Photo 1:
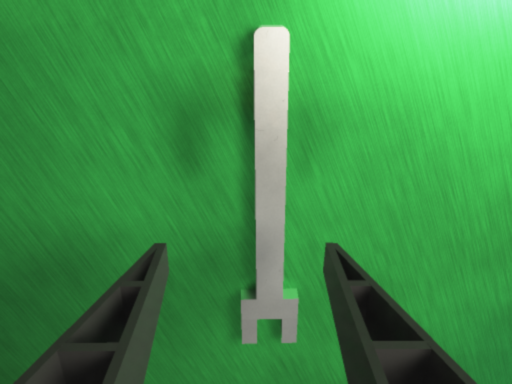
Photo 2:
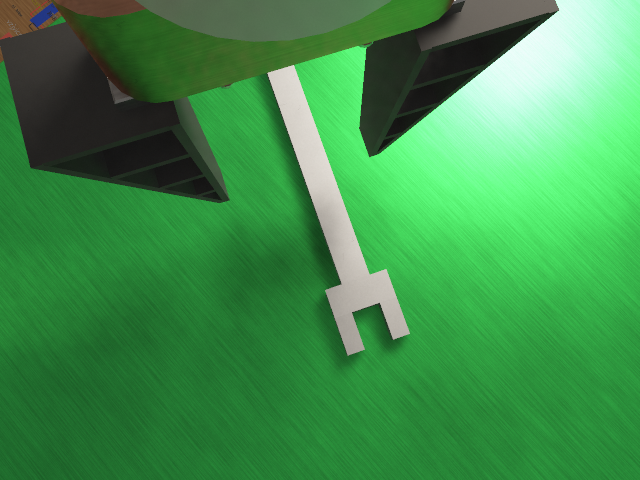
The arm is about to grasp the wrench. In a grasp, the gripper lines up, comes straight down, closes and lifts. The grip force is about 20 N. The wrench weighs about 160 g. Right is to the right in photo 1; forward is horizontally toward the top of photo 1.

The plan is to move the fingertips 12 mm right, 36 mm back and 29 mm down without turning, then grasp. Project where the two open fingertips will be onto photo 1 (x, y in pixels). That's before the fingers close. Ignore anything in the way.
(209, 282) and (333, 282)

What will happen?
The fingers miss it, and close on air.
